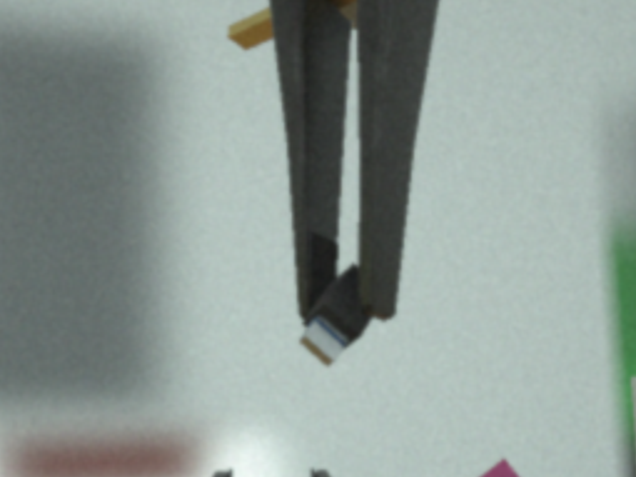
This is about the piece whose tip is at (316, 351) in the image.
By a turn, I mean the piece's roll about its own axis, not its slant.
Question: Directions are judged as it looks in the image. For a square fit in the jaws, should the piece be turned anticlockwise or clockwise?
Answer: clockwise
